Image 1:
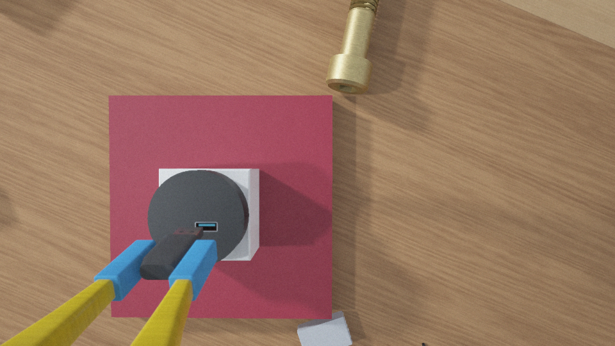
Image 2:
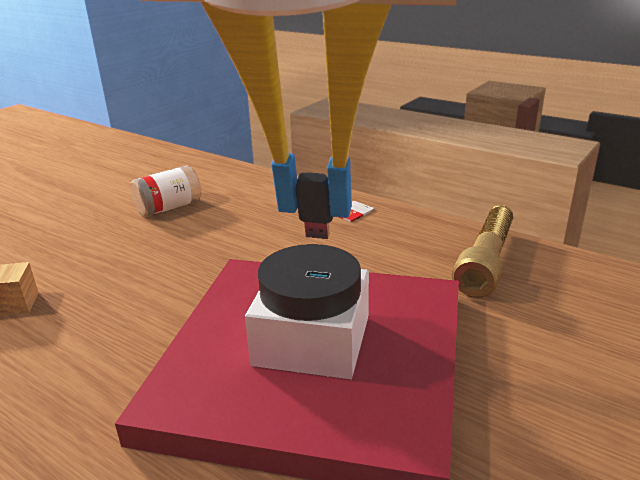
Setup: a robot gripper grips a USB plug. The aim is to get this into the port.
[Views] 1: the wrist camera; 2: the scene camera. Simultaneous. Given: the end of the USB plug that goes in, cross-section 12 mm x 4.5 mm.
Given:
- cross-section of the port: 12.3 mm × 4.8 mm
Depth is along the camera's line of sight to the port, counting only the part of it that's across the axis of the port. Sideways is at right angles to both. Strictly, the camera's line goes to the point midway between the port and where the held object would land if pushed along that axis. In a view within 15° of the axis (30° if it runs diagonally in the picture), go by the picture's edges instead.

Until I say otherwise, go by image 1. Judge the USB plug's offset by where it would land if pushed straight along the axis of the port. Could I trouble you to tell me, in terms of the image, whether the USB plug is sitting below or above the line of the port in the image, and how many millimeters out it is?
Above, 1.9 mm

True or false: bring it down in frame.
True

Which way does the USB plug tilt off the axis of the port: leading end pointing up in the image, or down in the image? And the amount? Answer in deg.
12 deg up

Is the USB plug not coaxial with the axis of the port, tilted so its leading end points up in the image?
Yes
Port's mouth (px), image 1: (206, 226)
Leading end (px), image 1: (191, 230)
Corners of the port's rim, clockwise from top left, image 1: (195, 222), (216, 222), (217, 231), (195, 230)
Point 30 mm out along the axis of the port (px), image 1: (185, 238)
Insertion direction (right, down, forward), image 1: [0.01, -0.02, 1.00]
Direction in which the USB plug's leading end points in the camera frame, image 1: [0.00, -0.25, 0.97]
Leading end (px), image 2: (317, 235)
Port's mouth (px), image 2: (318, 274)
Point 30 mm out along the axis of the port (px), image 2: (316, 224)
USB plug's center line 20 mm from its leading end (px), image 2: (315, 205)
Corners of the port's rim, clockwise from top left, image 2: (308, 271), (330, 273), (328, 278), (305, 275)
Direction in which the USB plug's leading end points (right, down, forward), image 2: [0.07, 0.73, 0.68]
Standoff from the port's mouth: 0.0224 m
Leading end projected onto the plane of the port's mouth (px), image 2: (319, 272)
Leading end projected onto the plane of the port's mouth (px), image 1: (206, 223)

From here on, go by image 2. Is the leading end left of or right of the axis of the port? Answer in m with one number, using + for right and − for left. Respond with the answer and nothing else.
+0.0005

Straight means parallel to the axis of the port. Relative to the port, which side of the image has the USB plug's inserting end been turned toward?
Right

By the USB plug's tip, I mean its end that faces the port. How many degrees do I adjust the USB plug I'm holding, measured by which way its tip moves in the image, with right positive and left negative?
-2°
